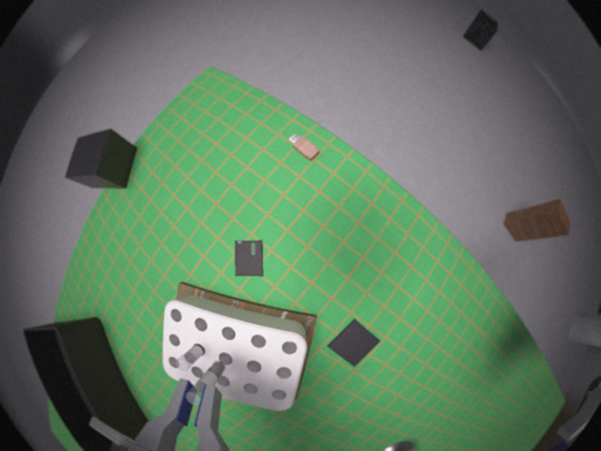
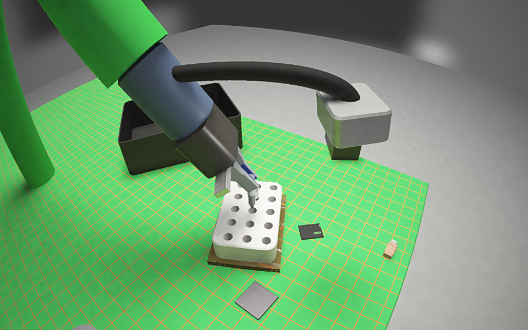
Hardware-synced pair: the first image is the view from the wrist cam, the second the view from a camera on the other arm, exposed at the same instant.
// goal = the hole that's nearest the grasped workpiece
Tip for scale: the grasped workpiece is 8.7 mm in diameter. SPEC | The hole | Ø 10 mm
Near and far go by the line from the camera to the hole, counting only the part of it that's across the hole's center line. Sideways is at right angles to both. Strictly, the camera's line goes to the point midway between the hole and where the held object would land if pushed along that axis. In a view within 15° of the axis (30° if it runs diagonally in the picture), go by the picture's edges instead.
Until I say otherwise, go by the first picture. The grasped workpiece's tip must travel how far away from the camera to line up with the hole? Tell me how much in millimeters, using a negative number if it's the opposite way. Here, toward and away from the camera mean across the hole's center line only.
-0.6
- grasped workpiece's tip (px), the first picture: [223, 361]
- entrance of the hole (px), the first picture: [225, 358]
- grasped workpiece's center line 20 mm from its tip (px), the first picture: [212, 375]
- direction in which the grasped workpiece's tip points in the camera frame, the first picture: [0.00, 0.13, 0.99]
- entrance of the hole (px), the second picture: [252, 210]
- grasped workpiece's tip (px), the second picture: [252, 208]
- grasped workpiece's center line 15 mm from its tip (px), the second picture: [251, 198]
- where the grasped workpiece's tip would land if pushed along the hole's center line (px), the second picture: [252, 210]
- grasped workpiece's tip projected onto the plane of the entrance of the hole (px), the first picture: [224, 359]
